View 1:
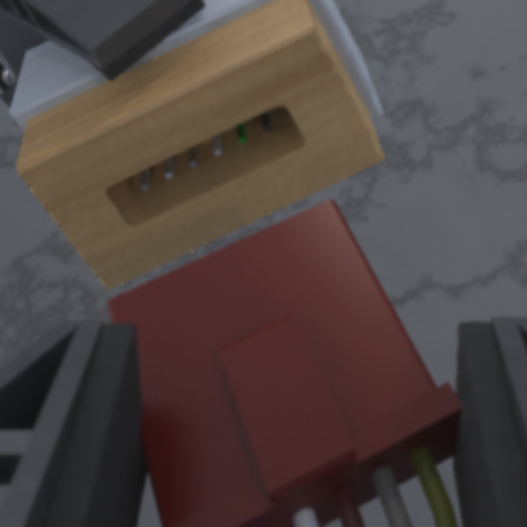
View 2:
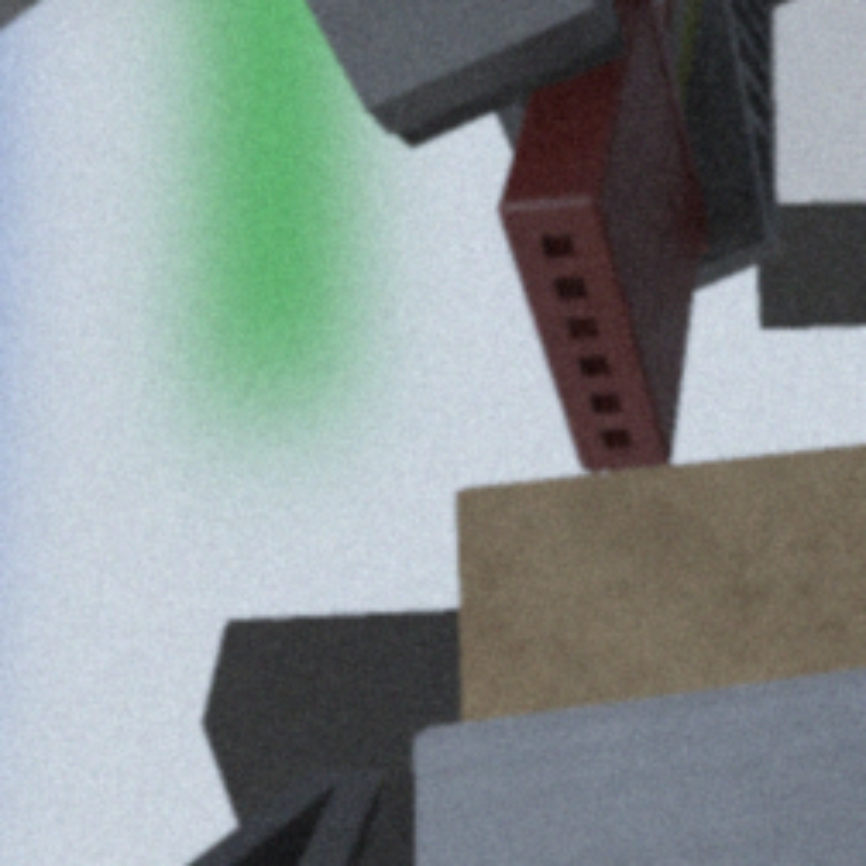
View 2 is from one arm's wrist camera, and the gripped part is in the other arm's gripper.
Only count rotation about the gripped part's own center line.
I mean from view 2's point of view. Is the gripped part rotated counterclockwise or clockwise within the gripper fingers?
clockwise

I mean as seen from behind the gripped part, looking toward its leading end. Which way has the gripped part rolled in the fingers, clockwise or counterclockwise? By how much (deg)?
9° counterclockwise

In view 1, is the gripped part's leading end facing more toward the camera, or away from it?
away

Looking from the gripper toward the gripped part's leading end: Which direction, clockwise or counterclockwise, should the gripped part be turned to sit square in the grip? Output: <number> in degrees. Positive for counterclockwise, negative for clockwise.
-9
